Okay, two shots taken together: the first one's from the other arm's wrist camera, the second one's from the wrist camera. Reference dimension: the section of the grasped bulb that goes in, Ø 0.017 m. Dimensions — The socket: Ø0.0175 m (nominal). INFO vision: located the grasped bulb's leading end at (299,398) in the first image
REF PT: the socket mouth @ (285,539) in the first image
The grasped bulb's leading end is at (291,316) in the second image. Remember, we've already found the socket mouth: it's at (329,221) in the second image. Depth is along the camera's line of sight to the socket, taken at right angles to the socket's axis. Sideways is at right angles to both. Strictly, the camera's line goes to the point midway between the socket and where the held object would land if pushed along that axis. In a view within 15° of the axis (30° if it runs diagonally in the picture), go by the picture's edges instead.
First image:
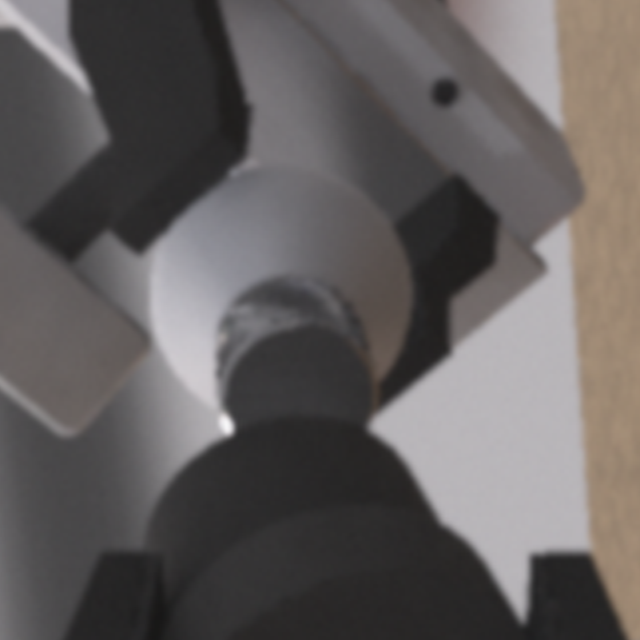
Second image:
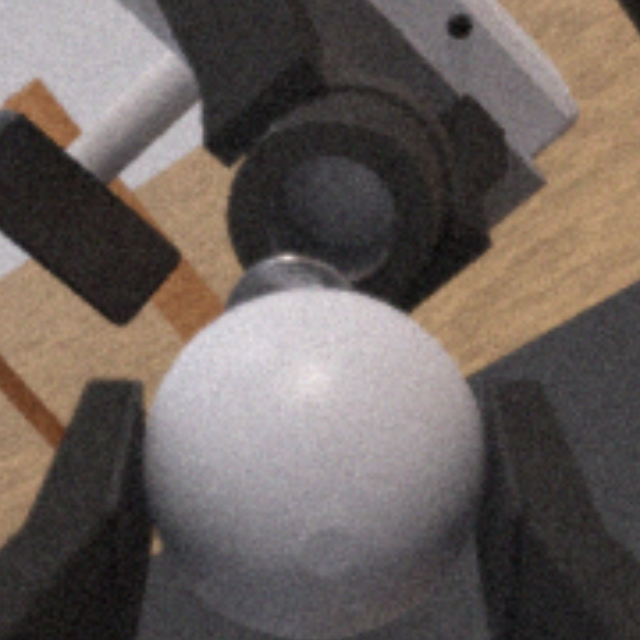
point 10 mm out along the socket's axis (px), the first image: (263,485)
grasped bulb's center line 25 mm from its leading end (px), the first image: (286,324)
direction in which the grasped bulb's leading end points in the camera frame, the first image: [0.09, 0.32, -0.94]
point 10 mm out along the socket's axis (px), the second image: (318,243)
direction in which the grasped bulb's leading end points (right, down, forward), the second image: [-0.08, -0.30, 0.95]
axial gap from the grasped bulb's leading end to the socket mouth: 12.1 mm
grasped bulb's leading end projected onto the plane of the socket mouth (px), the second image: (305,284)
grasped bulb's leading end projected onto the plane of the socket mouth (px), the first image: (329,459)
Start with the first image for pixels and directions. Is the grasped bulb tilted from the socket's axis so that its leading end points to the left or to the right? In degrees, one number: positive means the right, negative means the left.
-6
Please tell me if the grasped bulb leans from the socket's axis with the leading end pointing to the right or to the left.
left
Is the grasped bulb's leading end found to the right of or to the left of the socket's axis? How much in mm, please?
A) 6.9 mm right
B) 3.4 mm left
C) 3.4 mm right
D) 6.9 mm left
A
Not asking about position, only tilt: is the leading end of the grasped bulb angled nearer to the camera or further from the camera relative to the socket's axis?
nearer
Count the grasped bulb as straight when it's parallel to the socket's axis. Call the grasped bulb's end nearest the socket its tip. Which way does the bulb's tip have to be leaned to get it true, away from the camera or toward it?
Away
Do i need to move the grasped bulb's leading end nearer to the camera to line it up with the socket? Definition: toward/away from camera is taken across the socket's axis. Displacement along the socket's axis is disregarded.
no
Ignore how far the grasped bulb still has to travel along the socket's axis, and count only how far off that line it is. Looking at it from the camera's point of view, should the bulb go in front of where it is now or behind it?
behind
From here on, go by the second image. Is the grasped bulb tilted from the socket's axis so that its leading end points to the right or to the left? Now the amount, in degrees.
12° left
